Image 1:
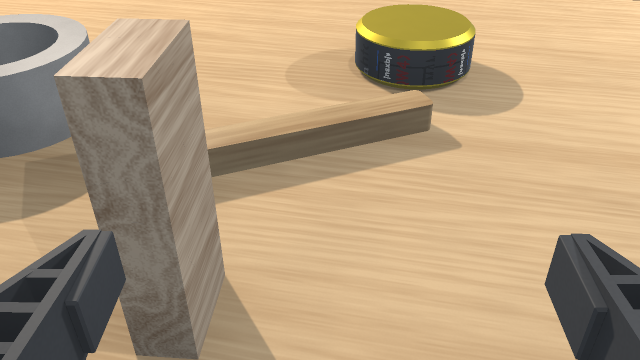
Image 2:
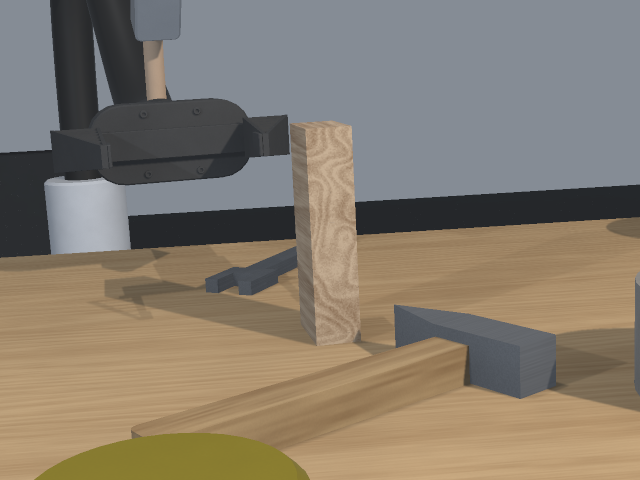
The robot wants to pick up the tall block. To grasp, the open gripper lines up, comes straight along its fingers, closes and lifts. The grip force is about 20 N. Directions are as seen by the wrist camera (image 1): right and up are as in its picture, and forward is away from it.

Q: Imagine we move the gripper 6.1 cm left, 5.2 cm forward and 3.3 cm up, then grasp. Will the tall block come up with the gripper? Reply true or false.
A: true
